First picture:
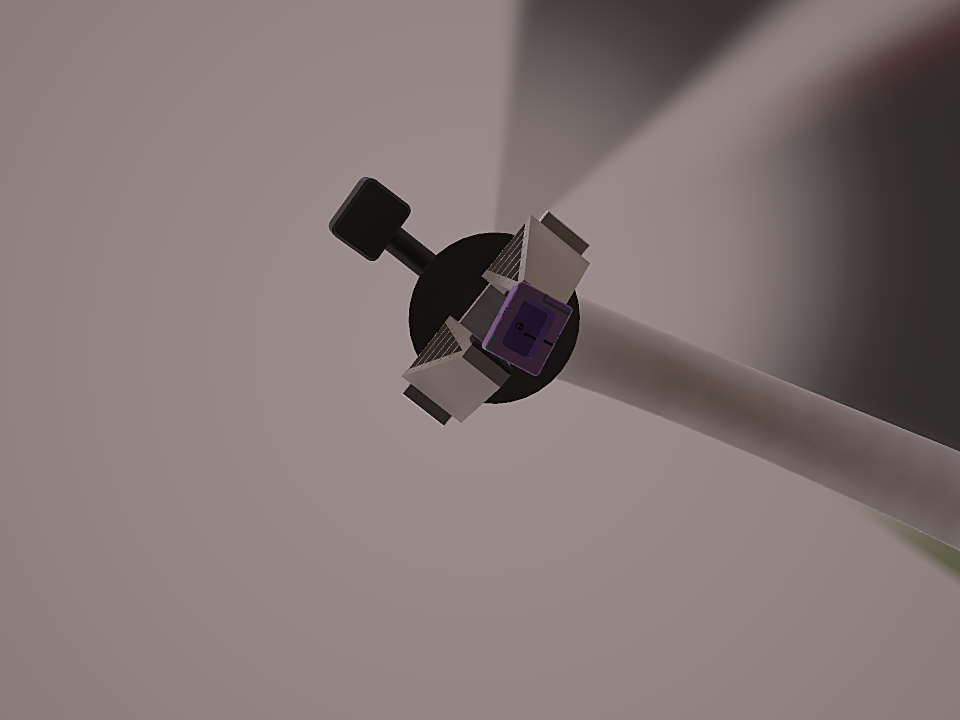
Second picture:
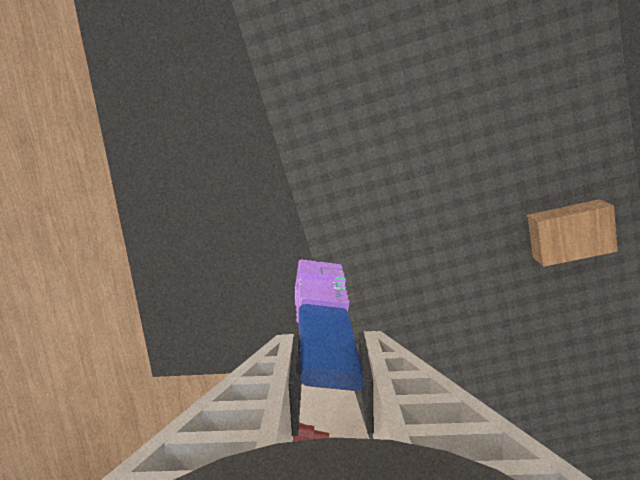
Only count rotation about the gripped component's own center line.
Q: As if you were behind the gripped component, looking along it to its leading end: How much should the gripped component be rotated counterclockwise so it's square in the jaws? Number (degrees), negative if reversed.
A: 11
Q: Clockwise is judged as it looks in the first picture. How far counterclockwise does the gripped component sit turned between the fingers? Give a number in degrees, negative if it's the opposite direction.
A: 11
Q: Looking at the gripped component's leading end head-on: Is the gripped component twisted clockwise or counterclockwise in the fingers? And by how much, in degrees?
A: counterclockwise, 11 degrees
